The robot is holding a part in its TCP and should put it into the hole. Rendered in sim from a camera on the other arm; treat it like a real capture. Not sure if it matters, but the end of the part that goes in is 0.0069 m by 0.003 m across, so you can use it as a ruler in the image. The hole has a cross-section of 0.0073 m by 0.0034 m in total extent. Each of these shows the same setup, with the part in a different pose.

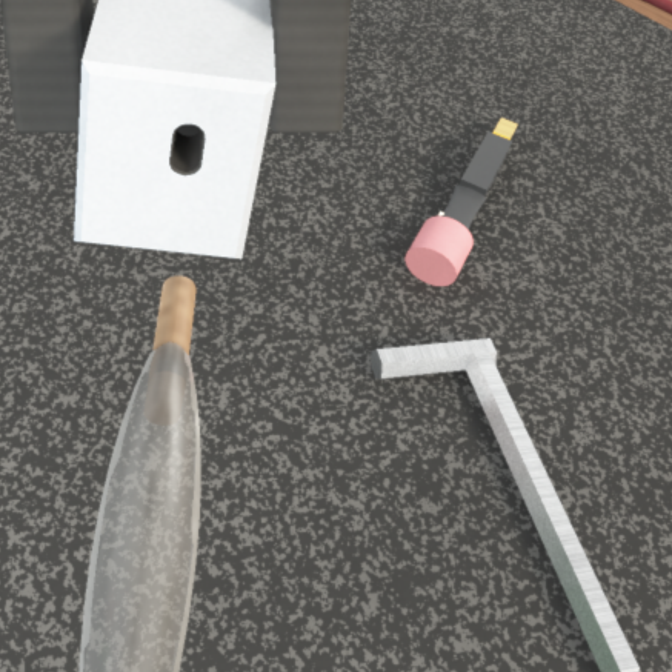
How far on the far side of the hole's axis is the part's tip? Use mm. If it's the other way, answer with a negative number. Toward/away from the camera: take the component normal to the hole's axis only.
-5.0
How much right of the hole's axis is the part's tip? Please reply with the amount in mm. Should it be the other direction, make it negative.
0.2
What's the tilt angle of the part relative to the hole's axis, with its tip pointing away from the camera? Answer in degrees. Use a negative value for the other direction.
0
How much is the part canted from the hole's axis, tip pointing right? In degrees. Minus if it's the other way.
2
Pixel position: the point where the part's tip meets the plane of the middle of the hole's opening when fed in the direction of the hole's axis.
(191, 116)
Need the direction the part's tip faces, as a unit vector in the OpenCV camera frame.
[0.06, -0.58, 0.81]

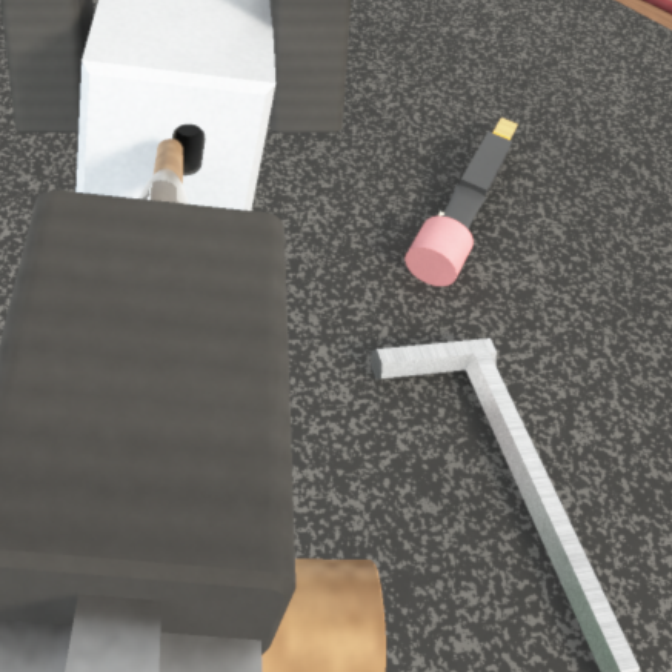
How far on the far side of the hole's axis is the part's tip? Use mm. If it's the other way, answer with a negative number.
0.6
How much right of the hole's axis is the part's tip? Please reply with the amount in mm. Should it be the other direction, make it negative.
-1.9
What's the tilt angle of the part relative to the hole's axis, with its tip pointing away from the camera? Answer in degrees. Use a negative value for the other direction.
10
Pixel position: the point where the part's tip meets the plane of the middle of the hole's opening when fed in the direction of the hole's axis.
(171, 152)
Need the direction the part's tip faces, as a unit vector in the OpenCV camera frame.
[0.00, -0.43, 0.90]

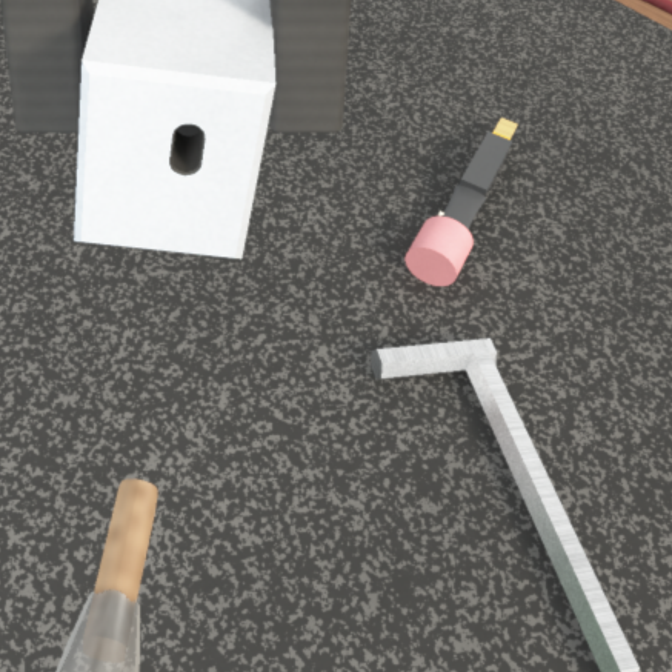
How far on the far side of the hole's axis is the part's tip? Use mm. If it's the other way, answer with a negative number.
-1.1
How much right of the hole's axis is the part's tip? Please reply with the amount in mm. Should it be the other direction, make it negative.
-1.6
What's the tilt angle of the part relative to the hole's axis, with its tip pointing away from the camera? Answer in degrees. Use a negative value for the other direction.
-12
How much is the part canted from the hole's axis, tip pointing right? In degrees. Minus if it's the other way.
7
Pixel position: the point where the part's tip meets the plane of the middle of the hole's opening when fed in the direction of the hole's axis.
(174, 142)
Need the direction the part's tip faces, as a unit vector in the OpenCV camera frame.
[0.16, -0.72, 0.67]

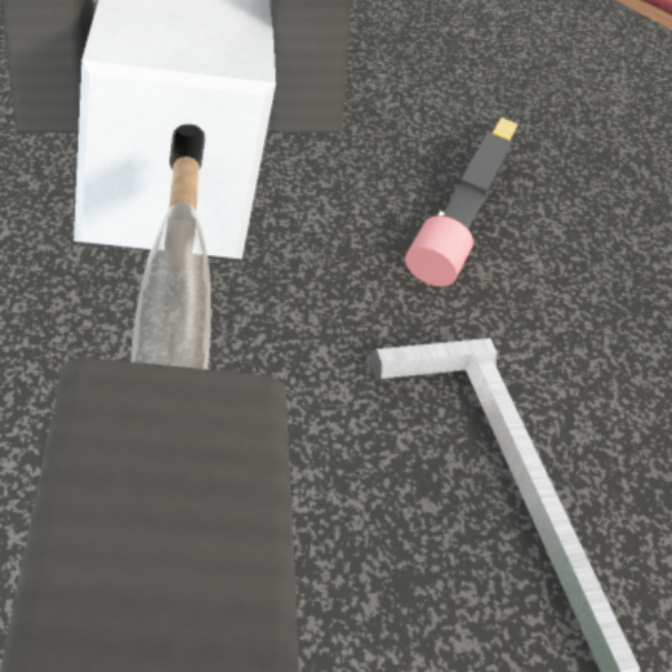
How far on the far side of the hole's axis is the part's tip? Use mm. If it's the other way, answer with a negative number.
0.0
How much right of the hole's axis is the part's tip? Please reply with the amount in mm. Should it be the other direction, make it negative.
0.0
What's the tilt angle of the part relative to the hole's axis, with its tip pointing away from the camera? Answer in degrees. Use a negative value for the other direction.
0
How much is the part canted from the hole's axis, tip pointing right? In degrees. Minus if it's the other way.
0
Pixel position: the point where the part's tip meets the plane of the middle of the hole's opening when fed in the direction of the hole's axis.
(187, 150)
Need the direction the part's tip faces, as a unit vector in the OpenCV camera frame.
[0.02, -0.58, 0.81]

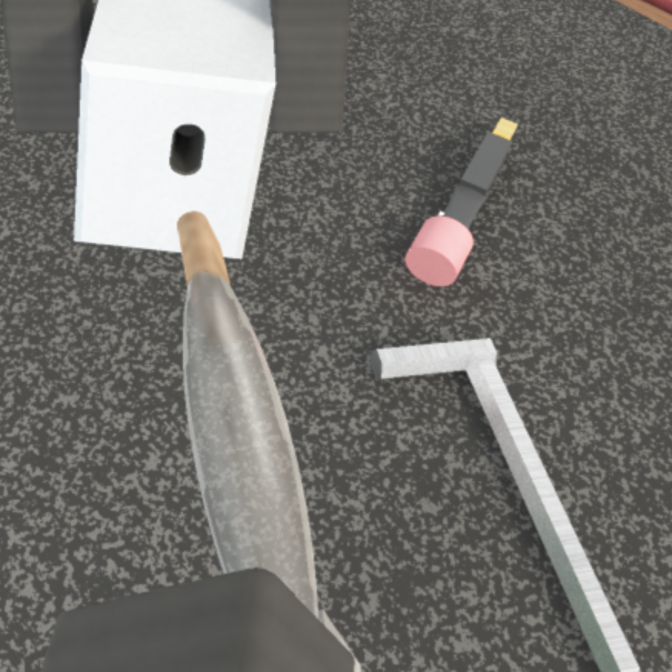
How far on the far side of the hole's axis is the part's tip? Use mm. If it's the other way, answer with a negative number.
-6.9
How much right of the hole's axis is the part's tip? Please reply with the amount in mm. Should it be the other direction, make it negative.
1.9
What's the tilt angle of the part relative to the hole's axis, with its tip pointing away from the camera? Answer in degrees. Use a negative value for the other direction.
-2
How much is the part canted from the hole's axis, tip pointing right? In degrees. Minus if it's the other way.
-11
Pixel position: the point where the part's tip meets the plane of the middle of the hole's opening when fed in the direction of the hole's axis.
(206, 104)
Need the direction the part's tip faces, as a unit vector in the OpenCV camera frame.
[-0.17, -0.61, 0.77]

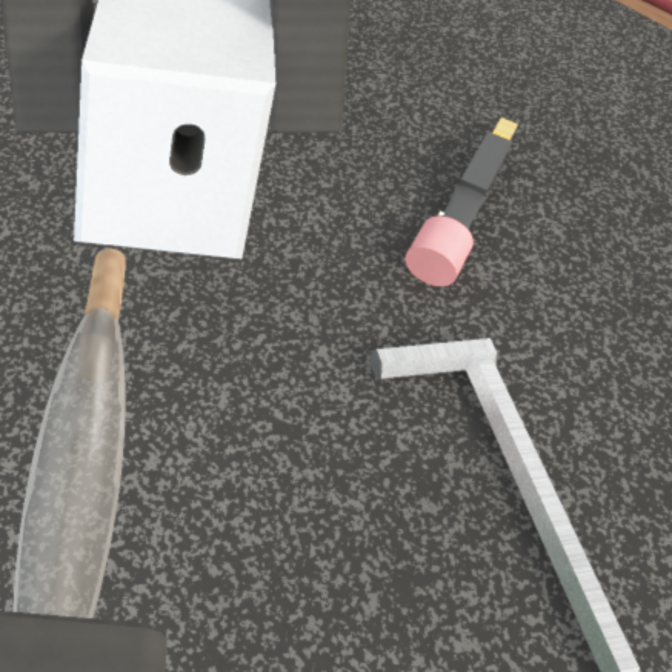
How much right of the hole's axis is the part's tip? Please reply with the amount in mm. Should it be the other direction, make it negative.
-6.8
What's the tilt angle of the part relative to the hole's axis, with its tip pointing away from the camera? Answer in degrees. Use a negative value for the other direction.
-2
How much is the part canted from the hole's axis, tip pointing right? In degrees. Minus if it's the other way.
0
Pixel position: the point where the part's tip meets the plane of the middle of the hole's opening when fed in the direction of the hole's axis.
(131, 143)
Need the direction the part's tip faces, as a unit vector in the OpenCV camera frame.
[0.02, -0.61, 0.79]

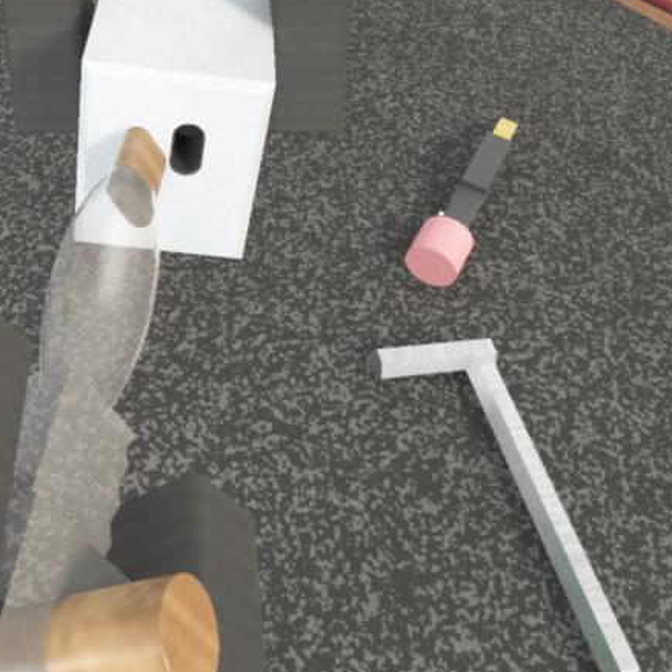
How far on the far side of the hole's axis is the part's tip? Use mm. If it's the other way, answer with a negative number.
0.0
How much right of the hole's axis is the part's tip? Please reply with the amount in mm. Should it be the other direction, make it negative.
-4.9
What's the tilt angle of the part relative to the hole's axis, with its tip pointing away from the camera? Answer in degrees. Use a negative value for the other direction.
0
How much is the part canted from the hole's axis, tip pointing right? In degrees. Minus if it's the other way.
5
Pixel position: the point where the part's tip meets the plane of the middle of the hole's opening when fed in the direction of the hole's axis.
(146, 145)
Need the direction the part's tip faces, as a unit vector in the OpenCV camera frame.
[0.11, -0.57, 0.81]

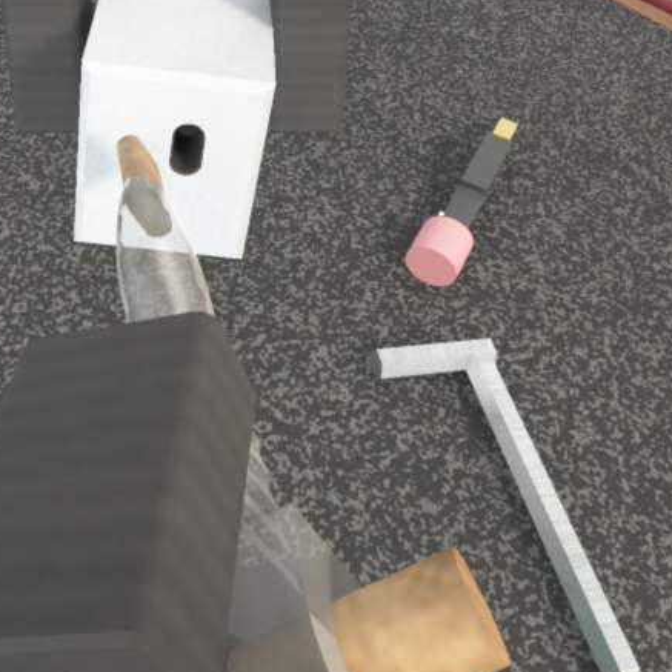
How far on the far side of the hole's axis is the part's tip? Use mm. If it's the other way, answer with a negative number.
-1.7
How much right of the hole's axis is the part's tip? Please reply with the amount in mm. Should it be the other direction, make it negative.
-5.8
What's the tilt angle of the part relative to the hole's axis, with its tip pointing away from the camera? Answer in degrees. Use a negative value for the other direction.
3
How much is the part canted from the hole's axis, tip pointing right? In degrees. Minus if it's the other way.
-12
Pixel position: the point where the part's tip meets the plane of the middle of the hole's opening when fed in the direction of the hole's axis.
(140, 133)
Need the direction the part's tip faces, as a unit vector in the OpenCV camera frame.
[-0.20, -0.55, 0.81]
